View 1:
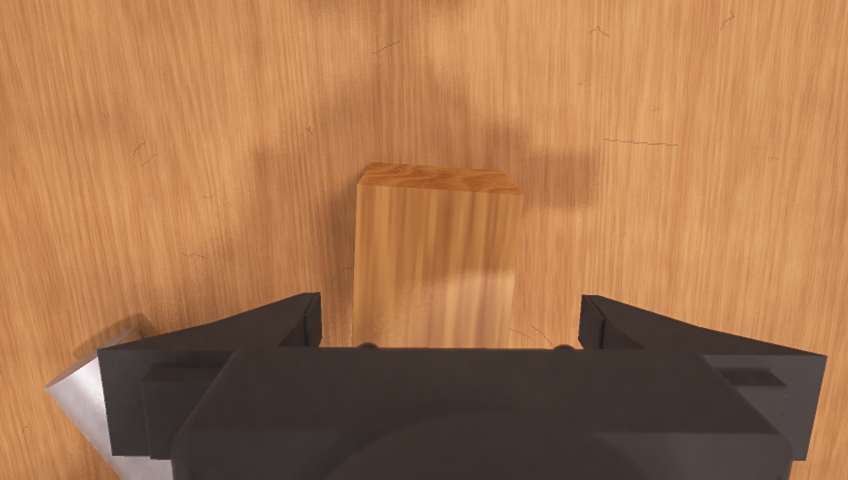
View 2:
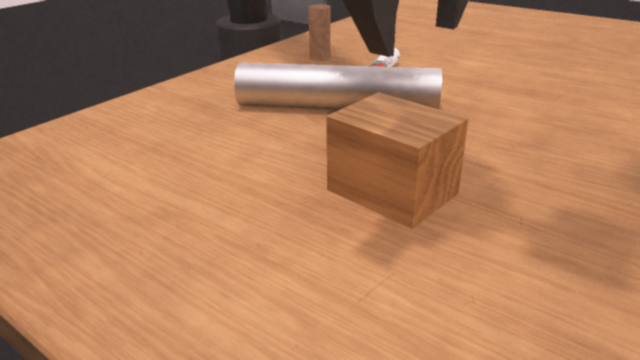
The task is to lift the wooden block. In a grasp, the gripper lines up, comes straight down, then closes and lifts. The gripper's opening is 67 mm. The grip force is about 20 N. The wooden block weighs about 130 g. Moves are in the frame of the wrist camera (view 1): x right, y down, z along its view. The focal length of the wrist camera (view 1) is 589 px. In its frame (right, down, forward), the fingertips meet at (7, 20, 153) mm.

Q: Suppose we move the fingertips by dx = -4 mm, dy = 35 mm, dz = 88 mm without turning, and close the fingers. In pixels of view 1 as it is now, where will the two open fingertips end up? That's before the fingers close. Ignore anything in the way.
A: (349, 373) and (513, 374)

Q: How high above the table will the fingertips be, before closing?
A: 33 mm

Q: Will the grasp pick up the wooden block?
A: No.

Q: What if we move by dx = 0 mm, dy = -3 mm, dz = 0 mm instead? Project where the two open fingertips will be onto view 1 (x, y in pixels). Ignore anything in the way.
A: (321, 303) and (579, 305)

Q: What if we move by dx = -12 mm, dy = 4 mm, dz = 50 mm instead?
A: (312, 307) and (506, 309)

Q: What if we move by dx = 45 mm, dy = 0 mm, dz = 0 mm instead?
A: (494, 314) and (751, 317)

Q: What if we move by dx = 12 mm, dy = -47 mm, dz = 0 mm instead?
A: (366, 133) and (624, 136)

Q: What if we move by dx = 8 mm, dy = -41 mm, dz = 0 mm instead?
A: (352, 158) and (609, 160)
